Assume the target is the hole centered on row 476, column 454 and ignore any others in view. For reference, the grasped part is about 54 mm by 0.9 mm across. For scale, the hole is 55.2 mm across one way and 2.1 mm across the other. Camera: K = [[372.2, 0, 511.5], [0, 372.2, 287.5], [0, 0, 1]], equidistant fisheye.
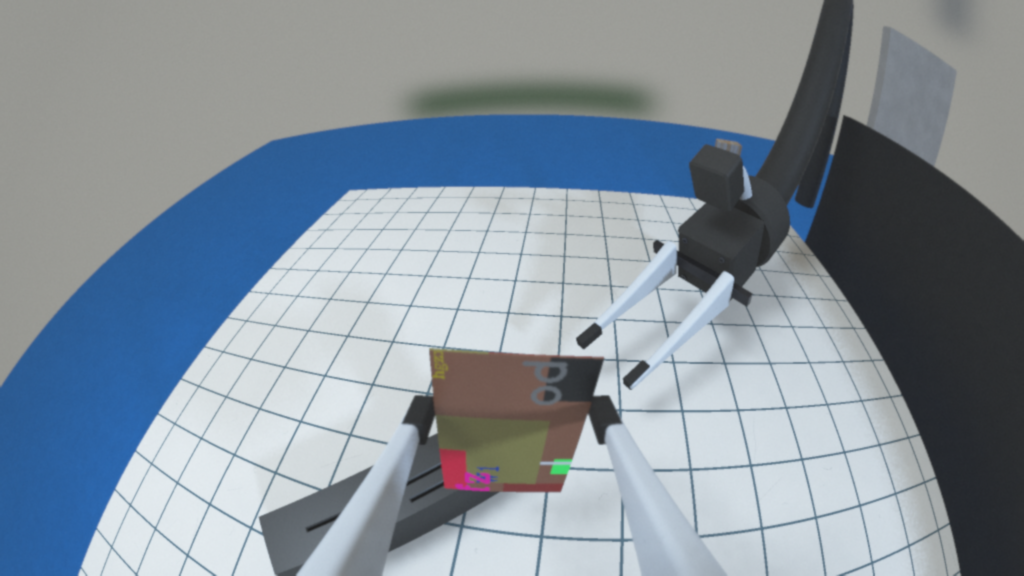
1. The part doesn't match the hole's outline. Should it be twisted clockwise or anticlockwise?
anticlockwise
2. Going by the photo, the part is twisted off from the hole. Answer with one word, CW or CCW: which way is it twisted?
CW
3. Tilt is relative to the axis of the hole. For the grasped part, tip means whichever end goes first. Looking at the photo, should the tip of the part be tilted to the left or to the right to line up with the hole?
To the right.
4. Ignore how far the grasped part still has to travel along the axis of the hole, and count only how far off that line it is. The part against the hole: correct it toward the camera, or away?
away
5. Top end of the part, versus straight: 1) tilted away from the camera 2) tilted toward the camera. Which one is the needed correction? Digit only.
2
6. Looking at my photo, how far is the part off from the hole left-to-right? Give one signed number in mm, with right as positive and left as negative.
+20.7 mm
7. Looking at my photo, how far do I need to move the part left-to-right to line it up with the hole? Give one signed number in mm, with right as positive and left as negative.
-20.7 mm
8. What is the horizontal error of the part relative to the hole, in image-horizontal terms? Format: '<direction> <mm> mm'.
right 20.7 mm
